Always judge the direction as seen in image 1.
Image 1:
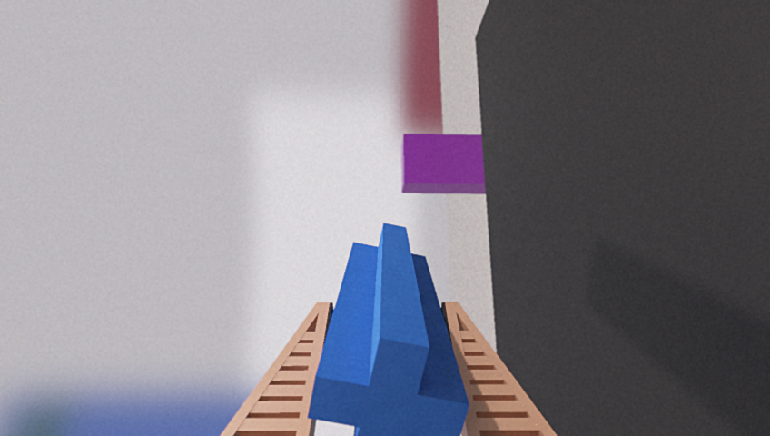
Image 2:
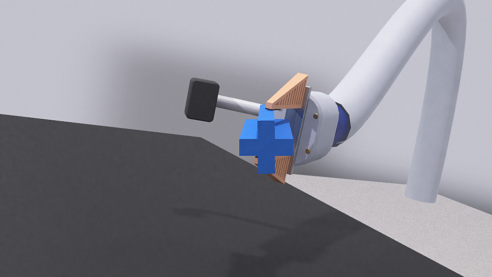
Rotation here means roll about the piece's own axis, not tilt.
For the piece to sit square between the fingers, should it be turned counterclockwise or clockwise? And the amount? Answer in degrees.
counterclockwise, 12.1 degrees

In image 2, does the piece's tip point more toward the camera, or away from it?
toward

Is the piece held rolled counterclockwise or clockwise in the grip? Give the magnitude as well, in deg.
clockwise, 12.1 degrees
